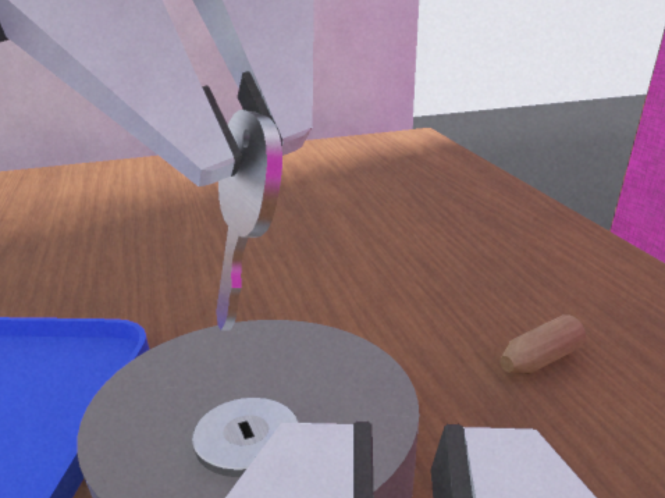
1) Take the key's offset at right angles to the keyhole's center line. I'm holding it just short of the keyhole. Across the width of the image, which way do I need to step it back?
To the right.

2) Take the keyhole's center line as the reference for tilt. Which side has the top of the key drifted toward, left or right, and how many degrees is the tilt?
Right, 16°

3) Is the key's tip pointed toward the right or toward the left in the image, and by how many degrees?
Toward the left, 16°

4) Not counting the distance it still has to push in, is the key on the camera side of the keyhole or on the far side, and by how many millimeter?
On the far side, 3.5 mm.

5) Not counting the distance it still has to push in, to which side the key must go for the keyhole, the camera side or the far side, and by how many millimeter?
To the camera side, 3.5 mm.

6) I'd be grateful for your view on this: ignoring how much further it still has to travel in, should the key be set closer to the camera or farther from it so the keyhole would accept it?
closer

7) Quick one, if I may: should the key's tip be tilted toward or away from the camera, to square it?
Away

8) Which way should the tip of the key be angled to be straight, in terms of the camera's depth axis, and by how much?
Away from the camera, 3°

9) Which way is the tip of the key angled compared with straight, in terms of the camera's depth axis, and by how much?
Toward the camera, 3°
